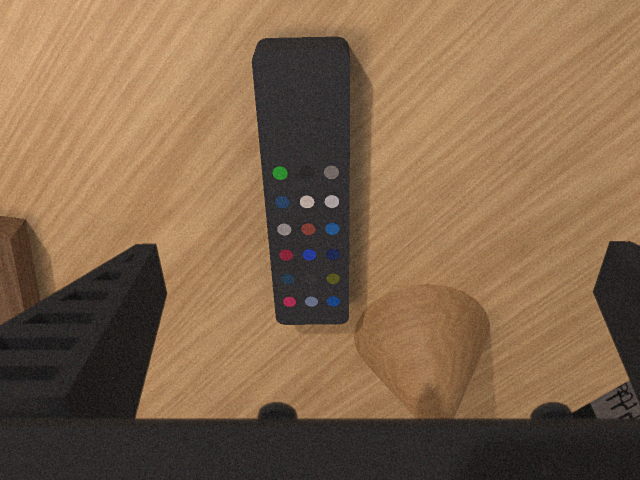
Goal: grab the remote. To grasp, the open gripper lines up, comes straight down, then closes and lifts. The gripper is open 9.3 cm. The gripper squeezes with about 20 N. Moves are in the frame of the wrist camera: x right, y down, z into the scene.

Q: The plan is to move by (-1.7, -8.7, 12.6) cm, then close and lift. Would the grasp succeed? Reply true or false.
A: true

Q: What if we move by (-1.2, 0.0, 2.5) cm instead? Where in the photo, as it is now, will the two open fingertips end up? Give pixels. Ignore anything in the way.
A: (140, 264) and (505, 262)

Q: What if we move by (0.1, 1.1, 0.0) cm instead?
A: (164, 320) and (603, 319)
